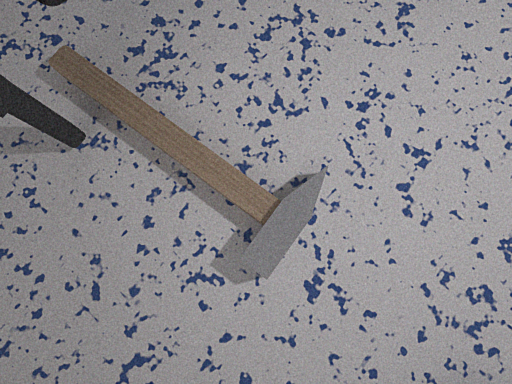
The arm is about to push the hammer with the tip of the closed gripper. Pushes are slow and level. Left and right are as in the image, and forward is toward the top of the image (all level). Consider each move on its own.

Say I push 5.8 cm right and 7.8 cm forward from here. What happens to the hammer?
It slides, and turns clockwise by about 25° (seen from above).

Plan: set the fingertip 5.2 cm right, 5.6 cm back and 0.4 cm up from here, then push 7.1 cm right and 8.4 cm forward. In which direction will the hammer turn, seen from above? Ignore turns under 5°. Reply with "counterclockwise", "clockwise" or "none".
clockwise

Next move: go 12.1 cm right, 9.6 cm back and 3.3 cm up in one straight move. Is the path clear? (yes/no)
yes

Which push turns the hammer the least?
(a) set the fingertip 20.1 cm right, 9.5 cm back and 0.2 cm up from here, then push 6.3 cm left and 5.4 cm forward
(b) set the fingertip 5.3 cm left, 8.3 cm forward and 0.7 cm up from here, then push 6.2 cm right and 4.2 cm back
(b)

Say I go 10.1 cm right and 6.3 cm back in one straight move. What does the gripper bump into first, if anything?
Nothing

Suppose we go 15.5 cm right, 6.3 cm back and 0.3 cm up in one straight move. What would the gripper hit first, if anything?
The hammer

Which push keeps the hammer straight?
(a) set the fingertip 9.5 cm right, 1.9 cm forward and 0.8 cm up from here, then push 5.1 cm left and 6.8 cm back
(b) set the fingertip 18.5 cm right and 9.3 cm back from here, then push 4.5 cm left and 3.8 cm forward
(b)

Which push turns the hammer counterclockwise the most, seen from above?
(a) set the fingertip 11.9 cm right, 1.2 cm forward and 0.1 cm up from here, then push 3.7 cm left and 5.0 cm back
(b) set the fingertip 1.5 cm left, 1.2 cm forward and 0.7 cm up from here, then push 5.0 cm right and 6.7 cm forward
(a)

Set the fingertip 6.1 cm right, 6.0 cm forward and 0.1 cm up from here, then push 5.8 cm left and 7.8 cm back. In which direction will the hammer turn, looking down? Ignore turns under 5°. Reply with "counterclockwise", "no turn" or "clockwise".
counterclockwise

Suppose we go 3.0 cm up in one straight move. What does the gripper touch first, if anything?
Nothing

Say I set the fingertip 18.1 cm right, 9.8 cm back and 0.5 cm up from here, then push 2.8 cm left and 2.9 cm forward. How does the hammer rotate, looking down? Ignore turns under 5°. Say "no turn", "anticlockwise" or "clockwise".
no turn

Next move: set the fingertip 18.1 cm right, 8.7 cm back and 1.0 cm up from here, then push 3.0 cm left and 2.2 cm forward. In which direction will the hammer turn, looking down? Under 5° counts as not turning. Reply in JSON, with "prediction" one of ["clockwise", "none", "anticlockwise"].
{"prediction": "none"}
